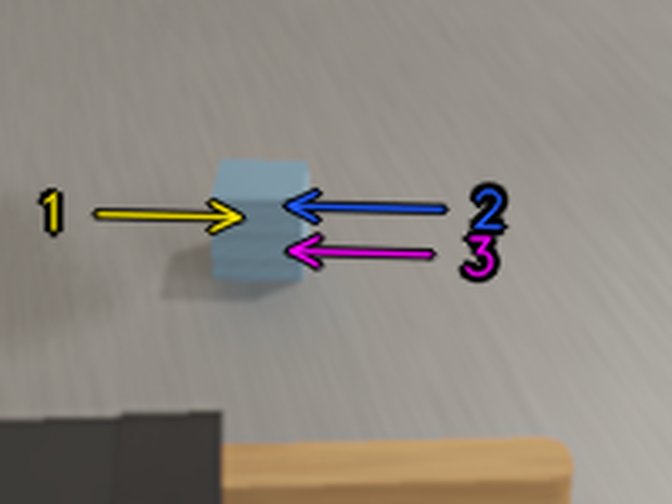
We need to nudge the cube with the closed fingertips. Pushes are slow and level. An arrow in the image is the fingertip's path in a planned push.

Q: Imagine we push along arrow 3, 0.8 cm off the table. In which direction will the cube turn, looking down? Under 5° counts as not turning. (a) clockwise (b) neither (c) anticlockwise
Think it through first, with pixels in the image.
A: The push goes from [430, 254] to [291, 251].
In the image, it goes mostly left.
The center of mass is at [261, 219]. Projected to the push's height, it's at [261, 234].
The push's line passes below the center of mass.
Pushing left, below the center of mass, turns it clockwise.
Answer: a
